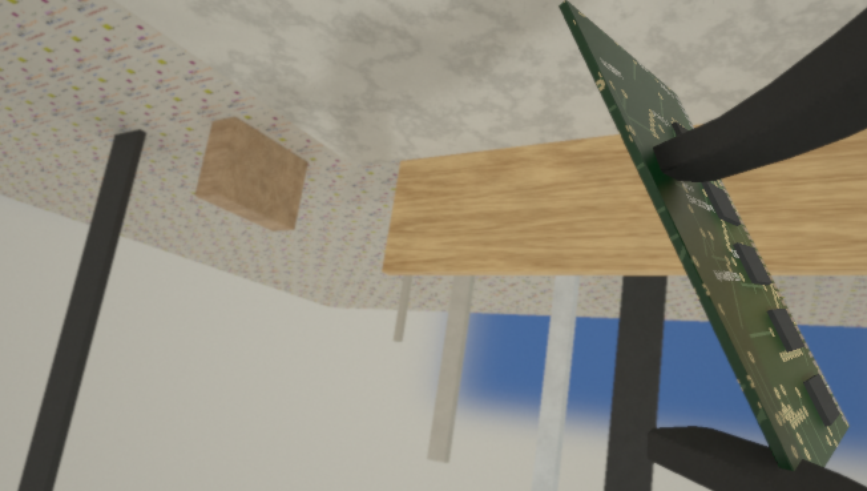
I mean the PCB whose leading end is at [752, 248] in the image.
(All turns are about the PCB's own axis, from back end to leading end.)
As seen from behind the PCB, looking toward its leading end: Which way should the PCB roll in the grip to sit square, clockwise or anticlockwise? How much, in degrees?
26 deg clockwise
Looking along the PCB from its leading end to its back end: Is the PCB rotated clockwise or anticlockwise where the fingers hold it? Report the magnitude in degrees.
26 deg clockwise
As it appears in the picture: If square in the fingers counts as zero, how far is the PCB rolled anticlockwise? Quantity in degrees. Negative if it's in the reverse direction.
26
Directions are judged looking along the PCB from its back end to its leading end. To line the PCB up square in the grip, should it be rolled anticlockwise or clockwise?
Clockwise
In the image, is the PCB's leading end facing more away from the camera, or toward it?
Away
